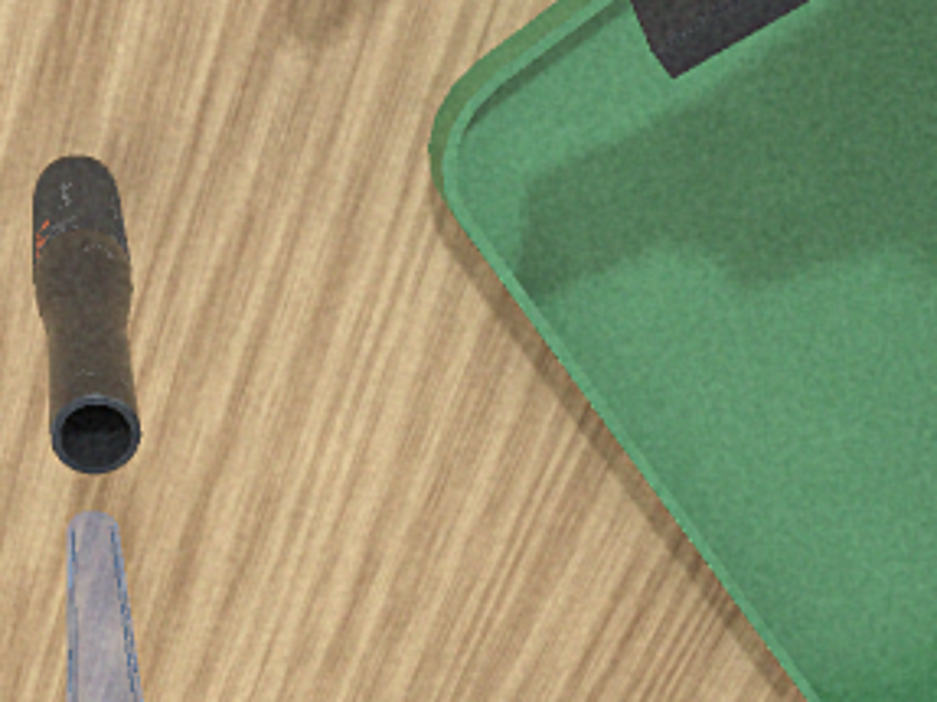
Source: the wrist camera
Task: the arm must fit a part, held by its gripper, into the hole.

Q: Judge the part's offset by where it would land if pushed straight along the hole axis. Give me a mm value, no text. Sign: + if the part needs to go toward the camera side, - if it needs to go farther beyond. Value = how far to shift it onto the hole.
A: 11.4
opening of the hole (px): (95, 436)
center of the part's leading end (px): (93, 532)
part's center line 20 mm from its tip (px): (98, 612)
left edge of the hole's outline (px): (59, 439)
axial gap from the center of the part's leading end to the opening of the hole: 8.0 mm
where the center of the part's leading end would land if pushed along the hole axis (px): (91, 504)
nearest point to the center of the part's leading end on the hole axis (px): (97, 463)
